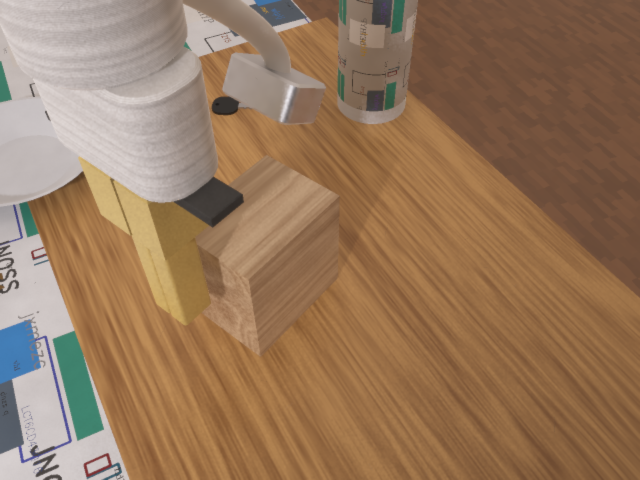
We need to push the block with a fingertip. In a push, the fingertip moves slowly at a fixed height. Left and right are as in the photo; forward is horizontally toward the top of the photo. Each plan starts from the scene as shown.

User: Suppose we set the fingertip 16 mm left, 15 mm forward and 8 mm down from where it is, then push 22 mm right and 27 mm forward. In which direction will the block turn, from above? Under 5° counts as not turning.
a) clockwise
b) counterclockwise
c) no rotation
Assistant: a

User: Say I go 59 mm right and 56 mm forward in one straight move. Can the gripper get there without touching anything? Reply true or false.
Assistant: false

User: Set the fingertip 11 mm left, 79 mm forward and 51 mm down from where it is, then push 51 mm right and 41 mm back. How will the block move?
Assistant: It slides, and turns counterclockwise by about 20° (seen from above).

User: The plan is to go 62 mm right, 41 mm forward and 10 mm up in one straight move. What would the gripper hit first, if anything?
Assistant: The block

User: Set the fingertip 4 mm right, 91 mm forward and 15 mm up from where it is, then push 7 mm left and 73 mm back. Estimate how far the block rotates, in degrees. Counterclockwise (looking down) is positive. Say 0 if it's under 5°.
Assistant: 26

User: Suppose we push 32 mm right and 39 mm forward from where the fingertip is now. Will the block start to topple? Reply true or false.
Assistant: false

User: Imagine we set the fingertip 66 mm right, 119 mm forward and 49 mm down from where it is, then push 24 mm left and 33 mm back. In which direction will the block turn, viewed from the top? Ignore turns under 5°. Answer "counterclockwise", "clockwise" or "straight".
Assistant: counterclockwise

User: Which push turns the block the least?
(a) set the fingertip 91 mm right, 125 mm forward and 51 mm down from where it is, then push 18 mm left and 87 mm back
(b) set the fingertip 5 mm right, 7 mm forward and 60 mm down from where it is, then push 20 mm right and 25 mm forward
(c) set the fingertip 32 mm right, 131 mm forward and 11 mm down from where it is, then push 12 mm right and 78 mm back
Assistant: (b)

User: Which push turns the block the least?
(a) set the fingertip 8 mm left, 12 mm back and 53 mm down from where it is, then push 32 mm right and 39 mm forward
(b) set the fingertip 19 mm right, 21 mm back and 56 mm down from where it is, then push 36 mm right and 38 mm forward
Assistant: (a)
